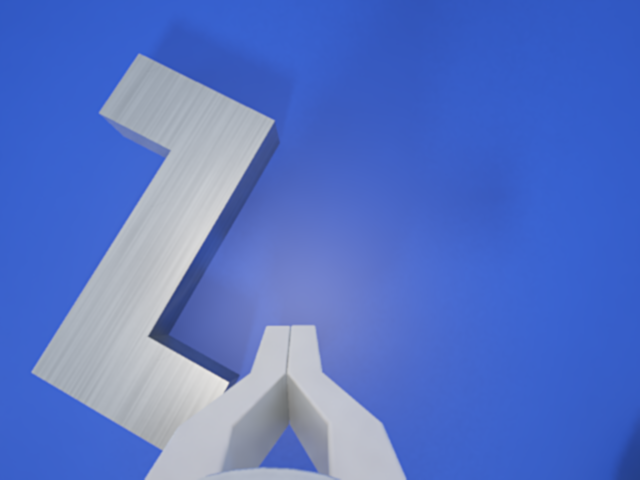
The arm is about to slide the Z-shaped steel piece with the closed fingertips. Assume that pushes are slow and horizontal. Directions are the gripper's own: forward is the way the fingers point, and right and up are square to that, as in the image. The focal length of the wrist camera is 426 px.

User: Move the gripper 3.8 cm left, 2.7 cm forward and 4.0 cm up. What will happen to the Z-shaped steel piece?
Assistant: It slides, and turns counterclockwise by about 15° (seen from above).
